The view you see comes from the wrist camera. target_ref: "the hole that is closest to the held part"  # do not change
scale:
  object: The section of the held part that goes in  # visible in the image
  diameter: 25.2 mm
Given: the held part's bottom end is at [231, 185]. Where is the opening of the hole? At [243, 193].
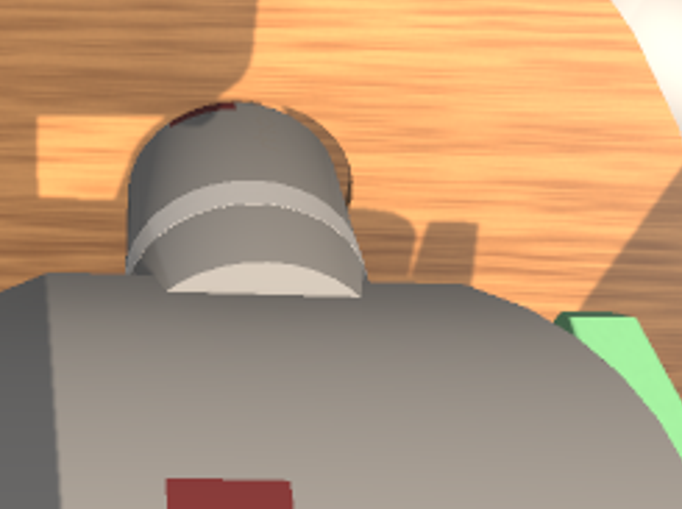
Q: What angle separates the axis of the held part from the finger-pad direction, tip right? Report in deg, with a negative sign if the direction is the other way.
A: 0
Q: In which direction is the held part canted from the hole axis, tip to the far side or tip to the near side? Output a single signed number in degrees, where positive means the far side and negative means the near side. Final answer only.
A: 0
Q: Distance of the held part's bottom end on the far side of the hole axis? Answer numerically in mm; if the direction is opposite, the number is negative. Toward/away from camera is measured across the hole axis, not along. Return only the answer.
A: -3.3
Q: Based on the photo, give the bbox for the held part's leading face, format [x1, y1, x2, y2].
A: [133, 102, 329, 261]
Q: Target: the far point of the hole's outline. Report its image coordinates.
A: [254, 277]
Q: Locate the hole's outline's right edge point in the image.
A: [352, 179]
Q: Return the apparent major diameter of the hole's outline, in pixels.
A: 220 px
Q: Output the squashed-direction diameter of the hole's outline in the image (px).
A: 177 px
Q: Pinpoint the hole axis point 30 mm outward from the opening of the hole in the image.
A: [276, 422]
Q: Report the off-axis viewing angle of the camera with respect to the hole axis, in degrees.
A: 41 degrees
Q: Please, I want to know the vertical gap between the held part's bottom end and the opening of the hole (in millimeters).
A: 2.0 mm
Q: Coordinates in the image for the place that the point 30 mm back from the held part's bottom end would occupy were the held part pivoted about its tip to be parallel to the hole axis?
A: [262, 419]
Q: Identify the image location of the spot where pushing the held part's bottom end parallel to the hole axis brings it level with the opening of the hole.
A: [229, 173]
